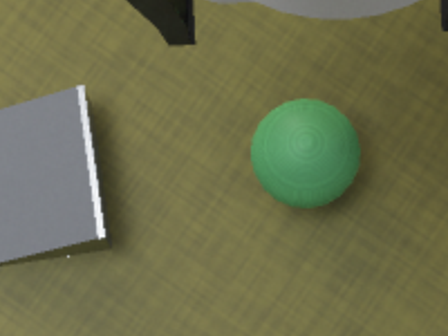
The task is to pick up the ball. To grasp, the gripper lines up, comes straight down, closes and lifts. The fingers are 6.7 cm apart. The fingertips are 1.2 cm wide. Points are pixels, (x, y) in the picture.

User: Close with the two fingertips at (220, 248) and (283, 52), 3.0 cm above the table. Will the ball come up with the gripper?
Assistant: No
